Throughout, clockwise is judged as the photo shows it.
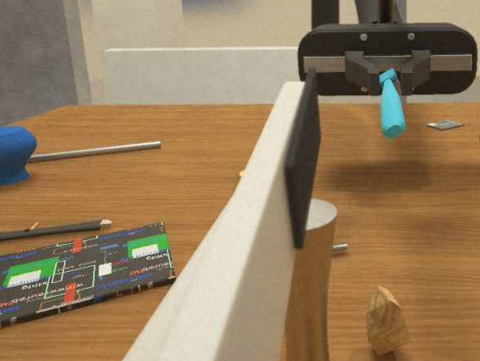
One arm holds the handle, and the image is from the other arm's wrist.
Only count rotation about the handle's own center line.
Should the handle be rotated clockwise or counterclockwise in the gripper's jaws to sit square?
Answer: clockwise
